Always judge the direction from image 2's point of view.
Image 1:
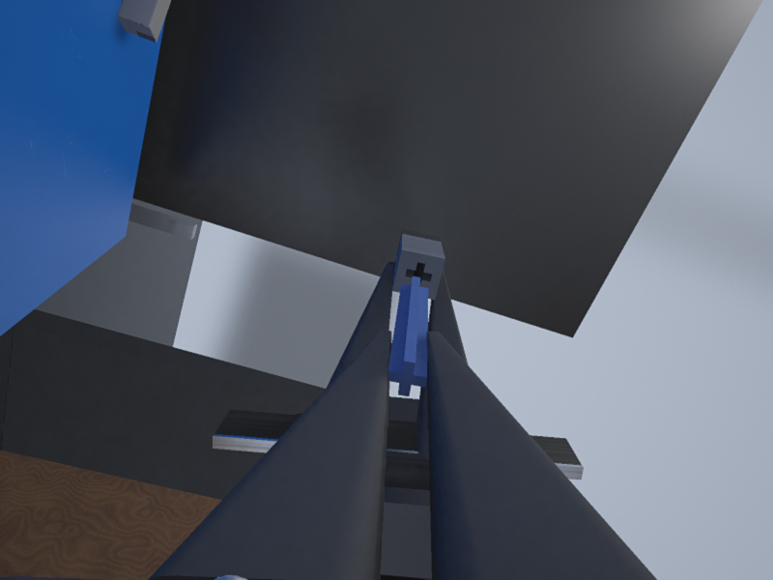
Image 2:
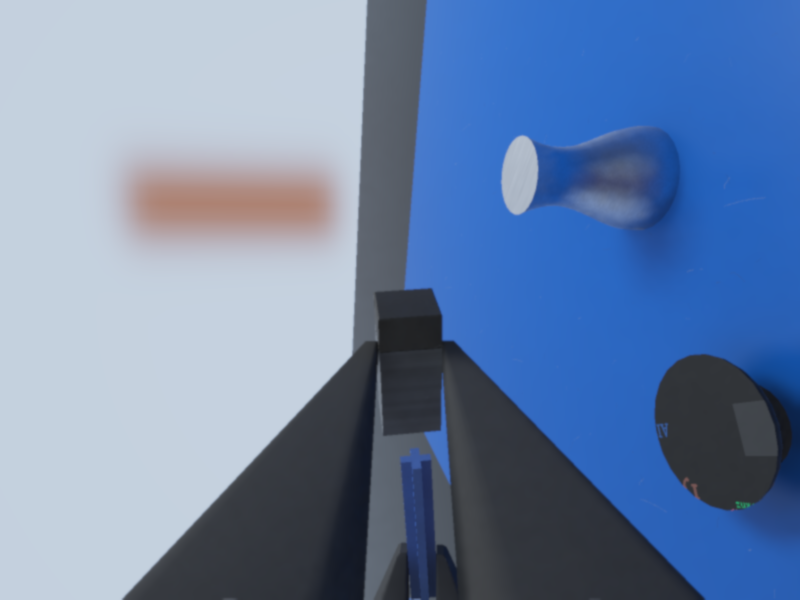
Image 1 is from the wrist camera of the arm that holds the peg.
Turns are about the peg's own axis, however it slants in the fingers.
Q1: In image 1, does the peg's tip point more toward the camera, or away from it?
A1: away
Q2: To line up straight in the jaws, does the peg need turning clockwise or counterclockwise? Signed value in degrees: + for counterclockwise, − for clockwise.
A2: -9
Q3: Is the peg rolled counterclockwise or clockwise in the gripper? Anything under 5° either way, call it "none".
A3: counterclockwise
